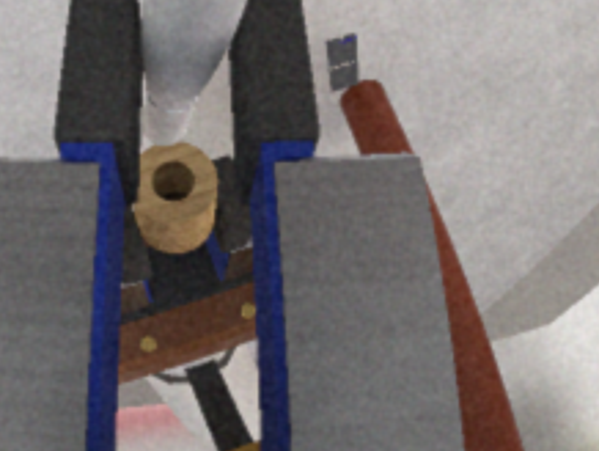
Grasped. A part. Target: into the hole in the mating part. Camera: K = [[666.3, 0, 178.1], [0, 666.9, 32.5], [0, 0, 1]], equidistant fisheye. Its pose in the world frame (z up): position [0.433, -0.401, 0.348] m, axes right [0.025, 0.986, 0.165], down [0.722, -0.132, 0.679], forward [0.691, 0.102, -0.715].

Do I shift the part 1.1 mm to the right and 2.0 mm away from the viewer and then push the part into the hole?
Not yet. That move goes the wrong way. Swing the part's rear end 5° to the left and 11° away from the viewer, pivoting on its tip. Shift the part 1.1 mm to the right and 2.0 mm toward the viewer. Then push it straight in.
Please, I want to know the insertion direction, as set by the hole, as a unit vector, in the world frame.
[0.98, 0.02, -0.20]
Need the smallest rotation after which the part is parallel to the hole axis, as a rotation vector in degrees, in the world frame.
[1, -12, 4]
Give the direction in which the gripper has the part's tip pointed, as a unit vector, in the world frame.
[0.92, -0.04, -0.40]
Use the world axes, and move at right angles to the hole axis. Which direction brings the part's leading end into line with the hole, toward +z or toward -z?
+z
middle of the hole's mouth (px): [173, 181]
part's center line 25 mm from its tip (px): [174, 81]
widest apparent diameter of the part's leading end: 42 px
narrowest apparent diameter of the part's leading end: 40 px
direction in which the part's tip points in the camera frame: [-0.08, 0.40, 0.91]
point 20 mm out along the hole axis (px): [170, 142]
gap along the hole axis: 23.3 mm
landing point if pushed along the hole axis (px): [167, 172]
